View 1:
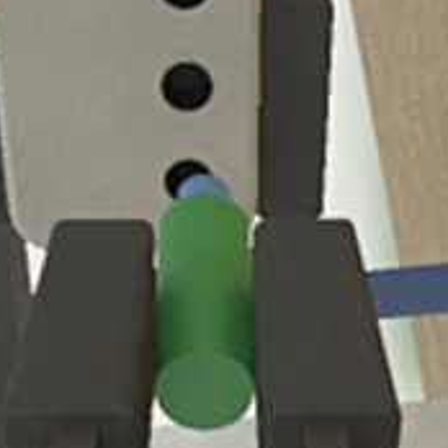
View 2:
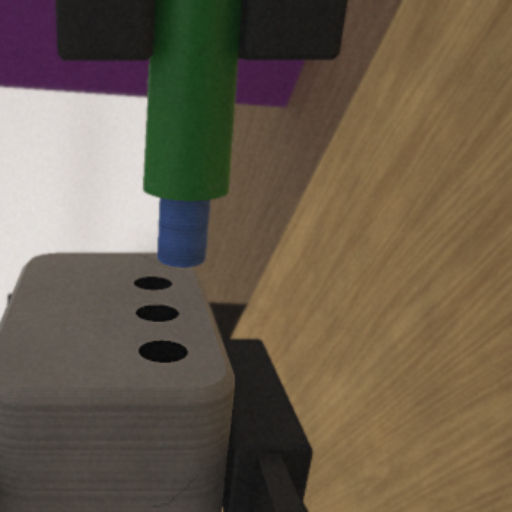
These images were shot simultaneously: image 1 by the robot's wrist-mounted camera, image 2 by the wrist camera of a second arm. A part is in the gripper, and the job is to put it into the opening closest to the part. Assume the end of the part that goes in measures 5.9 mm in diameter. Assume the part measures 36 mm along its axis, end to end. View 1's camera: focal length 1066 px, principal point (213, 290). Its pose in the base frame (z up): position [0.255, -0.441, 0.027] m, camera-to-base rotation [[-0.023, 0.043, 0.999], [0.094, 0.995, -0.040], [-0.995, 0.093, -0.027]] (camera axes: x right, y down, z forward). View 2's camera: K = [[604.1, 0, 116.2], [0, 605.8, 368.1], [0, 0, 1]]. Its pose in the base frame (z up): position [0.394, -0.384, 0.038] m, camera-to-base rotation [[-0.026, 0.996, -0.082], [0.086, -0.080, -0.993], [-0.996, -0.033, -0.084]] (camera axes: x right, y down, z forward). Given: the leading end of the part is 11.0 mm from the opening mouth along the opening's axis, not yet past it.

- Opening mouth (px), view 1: (188, 182)
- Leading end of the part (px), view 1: (204, 197)
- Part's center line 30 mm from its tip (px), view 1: (204, 353)
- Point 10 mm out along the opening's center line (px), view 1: (187, 218)
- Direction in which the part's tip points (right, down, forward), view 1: [-0.01, -0.54, 0.84]
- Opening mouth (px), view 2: (163, 351)
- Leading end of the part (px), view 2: (181, 259)
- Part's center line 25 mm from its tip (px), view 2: (195, 23)
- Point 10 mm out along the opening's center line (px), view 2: (166, 275)
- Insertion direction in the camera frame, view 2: [0.00, 0.88, 0.48]
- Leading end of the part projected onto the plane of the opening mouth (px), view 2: (177, 340)
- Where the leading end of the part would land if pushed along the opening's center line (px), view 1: (205, 157)

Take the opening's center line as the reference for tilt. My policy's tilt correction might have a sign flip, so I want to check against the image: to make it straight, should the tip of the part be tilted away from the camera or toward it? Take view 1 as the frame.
The tip should be tilted away from the camera.

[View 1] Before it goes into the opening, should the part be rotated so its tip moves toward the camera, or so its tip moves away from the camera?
It should be rotated so its tip moves away from the camera.

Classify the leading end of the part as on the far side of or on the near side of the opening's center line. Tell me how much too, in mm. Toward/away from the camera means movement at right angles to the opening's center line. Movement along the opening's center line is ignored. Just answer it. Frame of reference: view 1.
Near side, 3.3 mm

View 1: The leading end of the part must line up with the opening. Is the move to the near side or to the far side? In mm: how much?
Far side, 3.3 mm

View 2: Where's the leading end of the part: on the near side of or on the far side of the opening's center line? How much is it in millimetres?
Far side, 3.4 mm

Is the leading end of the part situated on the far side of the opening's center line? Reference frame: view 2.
Yes
